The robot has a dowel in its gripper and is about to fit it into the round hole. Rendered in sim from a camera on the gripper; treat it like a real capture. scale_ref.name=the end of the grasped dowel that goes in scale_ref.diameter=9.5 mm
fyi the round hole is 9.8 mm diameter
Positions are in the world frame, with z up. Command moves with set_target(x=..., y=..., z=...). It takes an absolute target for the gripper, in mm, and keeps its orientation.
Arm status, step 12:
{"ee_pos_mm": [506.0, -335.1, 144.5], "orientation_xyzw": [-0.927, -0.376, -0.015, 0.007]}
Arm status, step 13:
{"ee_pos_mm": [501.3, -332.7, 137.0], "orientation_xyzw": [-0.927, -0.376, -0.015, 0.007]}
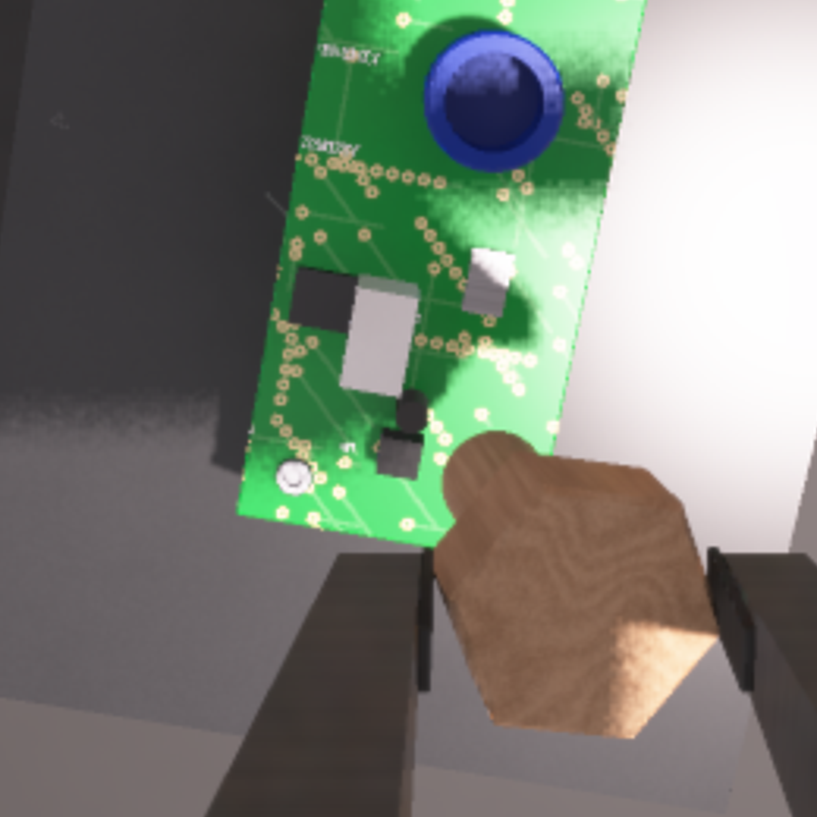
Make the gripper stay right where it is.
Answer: set_target(x=501.3, y=-332.7, z=137.0)

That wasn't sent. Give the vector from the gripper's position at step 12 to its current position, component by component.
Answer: [-4.7, 2.4, -7.5]

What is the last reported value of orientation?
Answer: [-0.927, -0.376, -0.015, 0.007]

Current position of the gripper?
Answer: [501.3, -332.7, 137.0]
